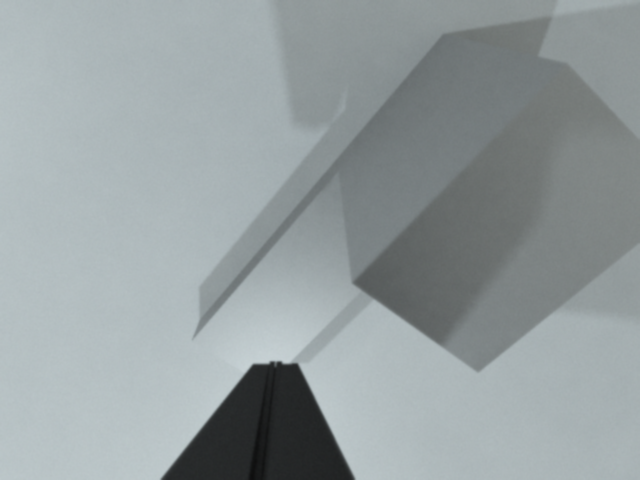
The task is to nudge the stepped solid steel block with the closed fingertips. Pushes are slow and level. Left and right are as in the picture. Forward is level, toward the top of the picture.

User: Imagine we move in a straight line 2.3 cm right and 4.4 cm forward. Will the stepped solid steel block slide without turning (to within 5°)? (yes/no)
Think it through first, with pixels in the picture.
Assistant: The push goes from (277, 391) to (393, 209).
In the picture, it goes mostly up.
The center of mass is at (411, 203). Projected to the push's height, it's at (429, 241).
The push's line passes left of the center of mass.
Pushing up, left of the center of mass, turns it clockwise.
Answer: no
